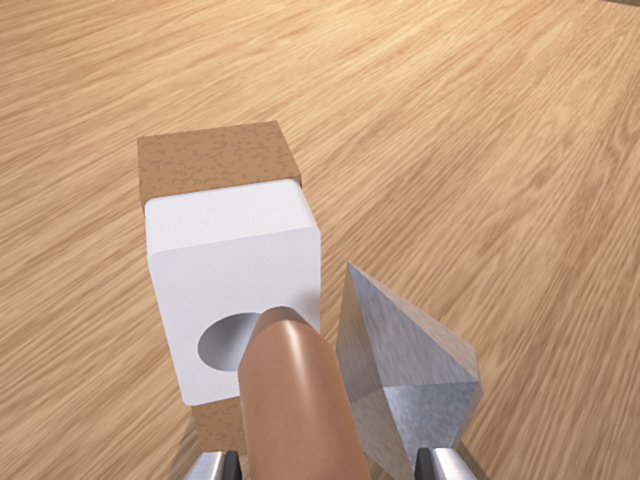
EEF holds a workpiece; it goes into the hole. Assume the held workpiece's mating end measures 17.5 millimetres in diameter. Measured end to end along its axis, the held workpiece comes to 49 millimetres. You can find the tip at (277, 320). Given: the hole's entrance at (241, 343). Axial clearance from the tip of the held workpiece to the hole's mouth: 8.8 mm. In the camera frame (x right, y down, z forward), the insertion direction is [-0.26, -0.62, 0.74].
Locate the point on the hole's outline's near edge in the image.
(233, 314)

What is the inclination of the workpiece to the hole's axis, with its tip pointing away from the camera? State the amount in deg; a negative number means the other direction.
-2.9

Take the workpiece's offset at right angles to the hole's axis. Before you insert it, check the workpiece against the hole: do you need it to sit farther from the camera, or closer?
Farther

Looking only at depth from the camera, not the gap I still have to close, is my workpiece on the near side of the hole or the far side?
It's on the near side.

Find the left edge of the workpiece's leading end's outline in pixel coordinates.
(256, 325)

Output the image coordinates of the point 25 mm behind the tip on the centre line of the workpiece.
(303, 443)

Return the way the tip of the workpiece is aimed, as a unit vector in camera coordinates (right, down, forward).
[-0.21, -0.67, 0.71]

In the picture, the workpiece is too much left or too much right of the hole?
Too much right

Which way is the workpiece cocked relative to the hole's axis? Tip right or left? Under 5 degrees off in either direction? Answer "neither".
neither

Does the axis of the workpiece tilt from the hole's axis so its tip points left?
No
